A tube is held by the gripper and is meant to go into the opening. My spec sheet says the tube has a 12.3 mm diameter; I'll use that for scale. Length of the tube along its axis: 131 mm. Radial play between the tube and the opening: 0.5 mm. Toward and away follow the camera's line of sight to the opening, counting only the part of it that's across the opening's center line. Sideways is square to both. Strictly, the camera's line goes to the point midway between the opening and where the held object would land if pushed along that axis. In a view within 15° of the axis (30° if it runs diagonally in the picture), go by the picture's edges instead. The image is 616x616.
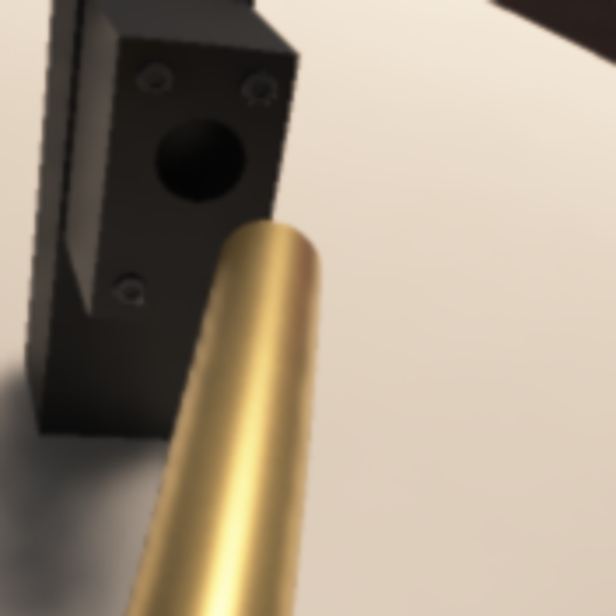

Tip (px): (270,269)
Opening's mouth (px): (200,160)
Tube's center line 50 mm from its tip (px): (234,484)
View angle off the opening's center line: 24 degrees
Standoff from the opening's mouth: 37.8 mm
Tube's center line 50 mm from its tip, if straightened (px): (405,525)
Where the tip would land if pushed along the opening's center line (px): (201,155)
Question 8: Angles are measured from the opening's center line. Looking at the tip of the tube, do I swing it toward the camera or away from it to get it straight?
Toward
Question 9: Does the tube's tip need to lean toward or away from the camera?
It needs to lean toward the camera.
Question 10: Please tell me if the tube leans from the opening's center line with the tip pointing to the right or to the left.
Right
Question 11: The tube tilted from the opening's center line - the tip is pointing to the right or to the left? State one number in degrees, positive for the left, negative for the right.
-14
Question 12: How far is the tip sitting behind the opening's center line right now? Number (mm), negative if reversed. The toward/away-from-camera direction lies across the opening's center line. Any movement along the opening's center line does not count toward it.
-0.7
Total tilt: 18 degrees
